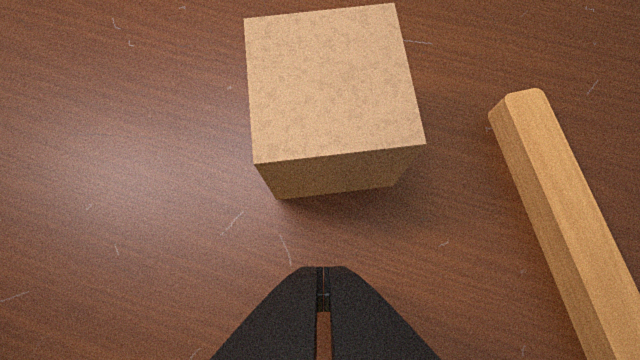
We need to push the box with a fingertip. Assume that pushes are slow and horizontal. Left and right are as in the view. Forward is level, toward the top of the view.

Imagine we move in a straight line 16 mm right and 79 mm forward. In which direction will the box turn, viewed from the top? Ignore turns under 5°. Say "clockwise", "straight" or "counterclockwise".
counterclockwise

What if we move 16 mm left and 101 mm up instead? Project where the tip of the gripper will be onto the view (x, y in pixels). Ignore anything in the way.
(212, 274)

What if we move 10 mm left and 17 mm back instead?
(299, 315)
